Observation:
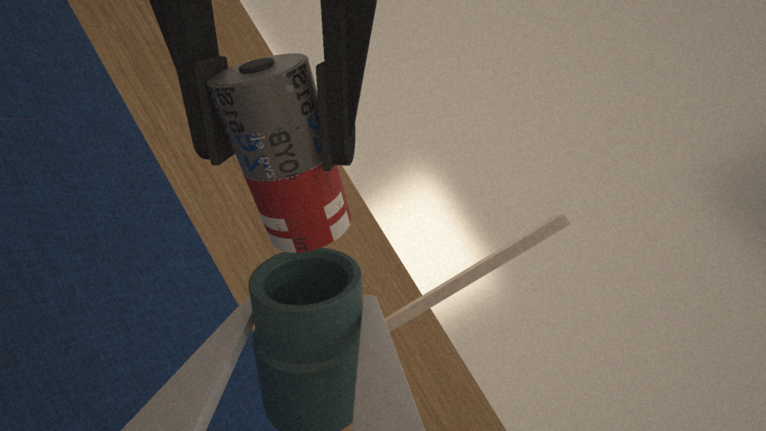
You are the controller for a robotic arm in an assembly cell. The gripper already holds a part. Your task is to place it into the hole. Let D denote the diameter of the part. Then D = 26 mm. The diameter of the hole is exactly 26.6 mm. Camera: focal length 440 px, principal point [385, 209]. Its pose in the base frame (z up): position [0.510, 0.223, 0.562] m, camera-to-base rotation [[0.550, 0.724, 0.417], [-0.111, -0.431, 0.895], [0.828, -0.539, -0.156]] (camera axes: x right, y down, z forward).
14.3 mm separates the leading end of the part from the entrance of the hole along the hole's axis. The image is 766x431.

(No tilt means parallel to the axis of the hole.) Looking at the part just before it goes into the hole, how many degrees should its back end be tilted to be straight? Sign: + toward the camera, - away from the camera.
-5.0°
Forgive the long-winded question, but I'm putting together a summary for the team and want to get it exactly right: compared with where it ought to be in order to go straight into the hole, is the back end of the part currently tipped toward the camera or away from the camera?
Toward
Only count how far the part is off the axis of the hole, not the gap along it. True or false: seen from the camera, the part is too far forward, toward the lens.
False
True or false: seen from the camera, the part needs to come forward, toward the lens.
True
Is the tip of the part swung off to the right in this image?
Yes.
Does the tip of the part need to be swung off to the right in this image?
No.
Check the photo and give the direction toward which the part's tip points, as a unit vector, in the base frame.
[0.92, 0.10, -0.38]
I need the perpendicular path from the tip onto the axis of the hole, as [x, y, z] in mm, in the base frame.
[-1.4, -5.1, -2.1]
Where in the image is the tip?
[311, 227]
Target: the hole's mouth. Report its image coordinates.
[305, 274]
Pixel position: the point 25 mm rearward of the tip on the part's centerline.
[287, 156]
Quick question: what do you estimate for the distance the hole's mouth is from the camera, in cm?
14.3 cm
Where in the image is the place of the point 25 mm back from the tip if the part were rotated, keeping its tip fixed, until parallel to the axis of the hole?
[304, 150]
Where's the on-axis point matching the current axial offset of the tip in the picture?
[302, 235]
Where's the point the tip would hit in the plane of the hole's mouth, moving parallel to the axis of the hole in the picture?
[314, 265]
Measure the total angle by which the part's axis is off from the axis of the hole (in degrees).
12.7
